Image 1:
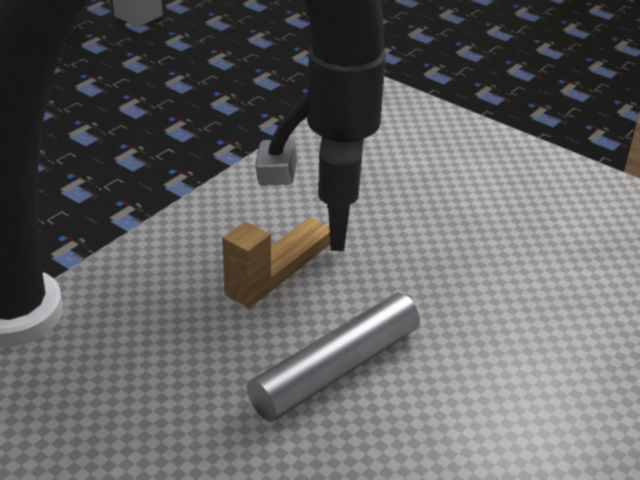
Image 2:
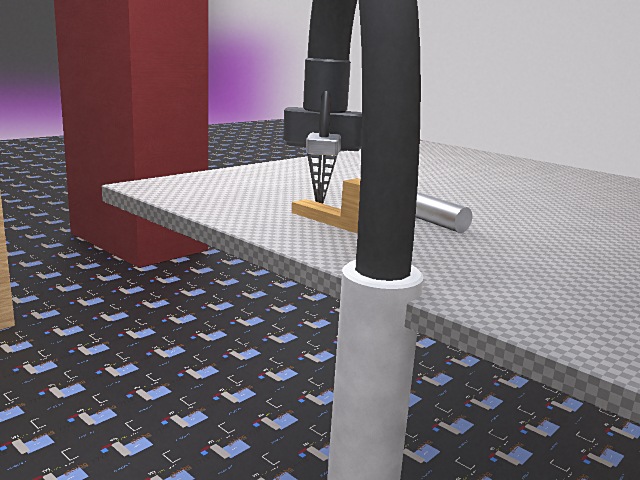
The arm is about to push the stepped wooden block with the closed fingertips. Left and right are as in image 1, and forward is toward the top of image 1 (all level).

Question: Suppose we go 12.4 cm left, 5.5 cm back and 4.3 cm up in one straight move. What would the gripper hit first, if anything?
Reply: The stepped wooden block
